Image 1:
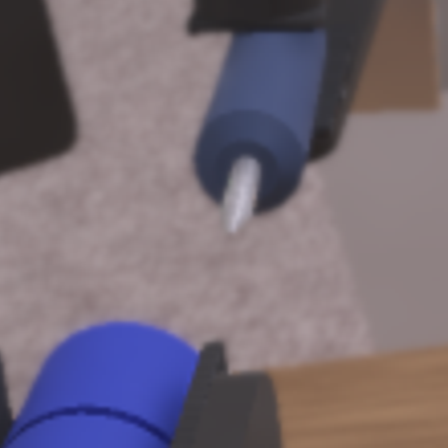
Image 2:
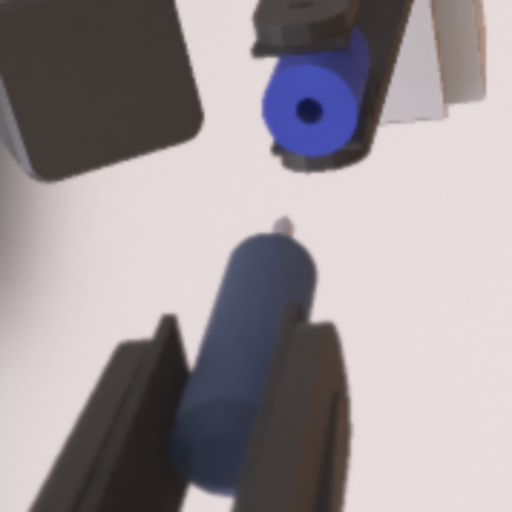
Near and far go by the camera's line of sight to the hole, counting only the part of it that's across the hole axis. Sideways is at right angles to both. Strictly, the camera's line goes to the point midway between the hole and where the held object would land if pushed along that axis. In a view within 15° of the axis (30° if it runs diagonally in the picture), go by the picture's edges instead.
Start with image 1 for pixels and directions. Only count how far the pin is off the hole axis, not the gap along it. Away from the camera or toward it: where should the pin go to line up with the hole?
Away from it

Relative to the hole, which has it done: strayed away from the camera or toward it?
toward

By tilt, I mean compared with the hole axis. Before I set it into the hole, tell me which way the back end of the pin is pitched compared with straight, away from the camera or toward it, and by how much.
Away from the camera by 3°

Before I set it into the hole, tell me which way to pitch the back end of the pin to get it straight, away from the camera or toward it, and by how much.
Toward the camera by 3°

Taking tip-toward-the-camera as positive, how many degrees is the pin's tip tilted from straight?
3 degrees

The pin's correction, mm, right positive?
-3 mm

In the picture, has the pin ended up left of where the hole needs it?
No
